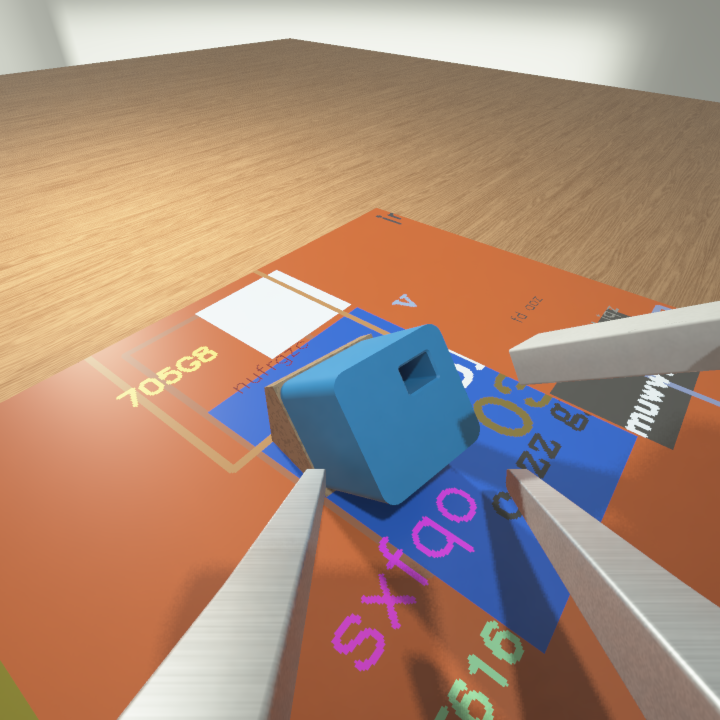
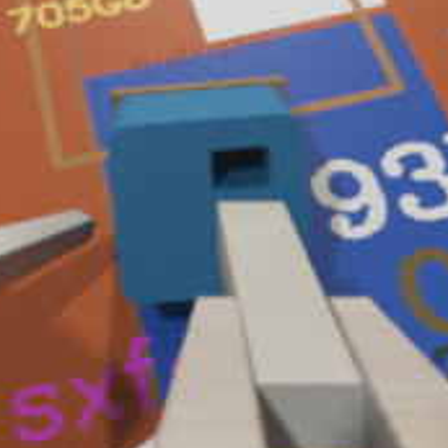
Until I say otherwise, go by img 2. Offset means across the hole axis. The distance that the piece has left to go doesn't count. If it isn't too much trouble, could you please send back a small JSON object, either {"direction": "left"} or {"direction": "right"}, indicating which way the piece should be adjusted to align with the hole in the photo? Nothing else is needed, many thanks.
{"direction": "right"}

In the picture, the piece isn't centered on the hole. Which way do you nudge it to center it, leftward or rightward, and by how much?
Rightward, 1.3 mm

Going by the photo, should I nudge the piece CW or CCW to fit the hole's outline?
Nudge it 5° CCW.
